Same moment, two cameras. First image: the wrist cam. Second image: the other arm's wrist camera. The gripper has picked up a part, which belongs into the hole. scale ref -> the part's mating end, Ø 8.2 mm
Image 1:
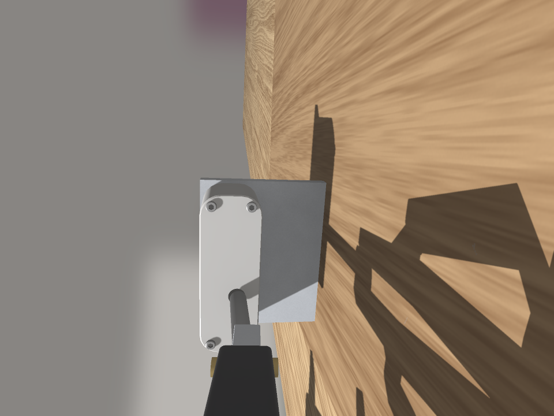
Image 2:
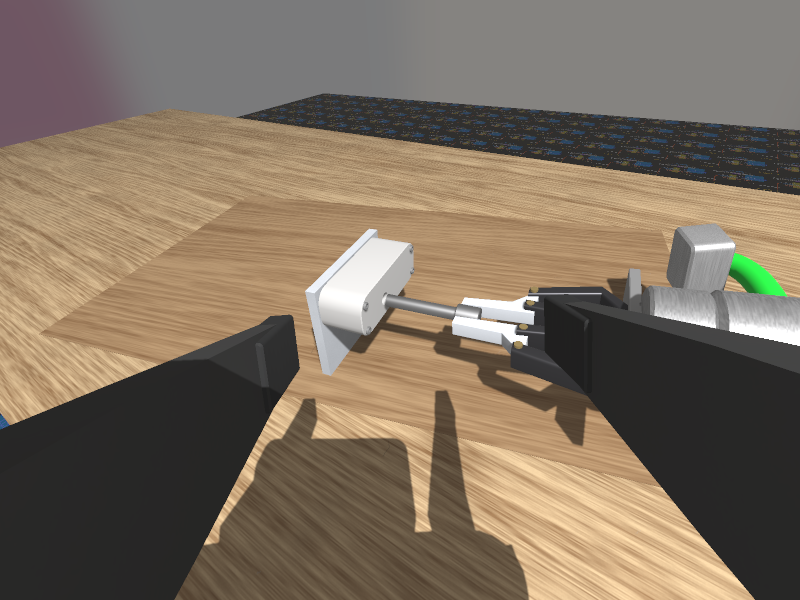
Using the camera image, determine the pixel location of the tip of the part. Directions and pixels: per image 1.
[238, 298]
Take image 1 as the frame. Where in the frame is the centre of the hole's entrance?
[236, 296]
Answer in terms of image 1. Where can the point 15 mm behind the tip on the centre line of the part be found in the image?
[239, 313]
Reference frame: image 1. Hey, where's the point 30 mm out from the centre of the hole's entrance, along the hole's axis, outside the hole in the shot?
[238, 331]
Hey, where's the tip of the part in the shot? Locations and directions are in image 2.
[387, 300]
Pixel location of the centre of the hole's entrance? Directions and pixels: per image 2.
[384, 298]
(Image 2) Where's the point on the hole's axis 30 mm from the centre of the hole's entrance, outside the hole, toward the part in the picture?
[428, 307]
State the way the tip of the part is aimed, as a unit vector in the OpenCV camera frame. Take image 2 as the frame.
[-0.93, -0.18, 0.33]
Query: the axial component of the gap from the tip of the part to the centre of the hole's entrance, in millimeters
2.0
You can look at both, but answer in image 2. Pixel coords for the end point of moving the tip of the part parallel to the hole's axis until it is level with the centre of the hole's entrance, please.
[384, 299]
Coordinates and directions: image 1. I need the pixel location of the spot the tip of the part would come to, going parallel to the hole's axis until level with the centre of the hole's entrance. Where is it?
[237, 296]
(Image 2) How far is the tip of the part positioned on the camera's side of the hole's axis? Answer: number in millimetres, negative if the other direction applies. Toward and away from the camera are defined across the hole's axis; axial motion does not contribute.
-0.2
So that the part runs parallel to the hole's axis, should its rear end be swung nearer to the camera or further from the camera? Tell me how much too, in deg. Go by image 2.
2° nearer
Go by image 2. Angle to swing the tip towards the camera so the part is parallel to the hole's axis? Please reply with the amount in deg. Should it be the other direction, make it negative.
-2
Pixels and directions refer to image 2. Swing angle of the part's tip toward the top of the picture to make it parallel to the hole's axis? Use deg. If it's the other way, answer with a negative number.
1
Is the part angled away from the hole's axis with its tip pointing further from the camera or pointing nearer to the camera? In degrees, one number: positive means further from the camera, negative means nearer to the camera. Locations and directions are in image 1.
2
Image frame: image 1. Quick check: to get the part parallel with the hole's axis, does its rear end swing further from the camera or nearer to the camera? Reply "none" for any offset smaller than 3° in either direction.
none
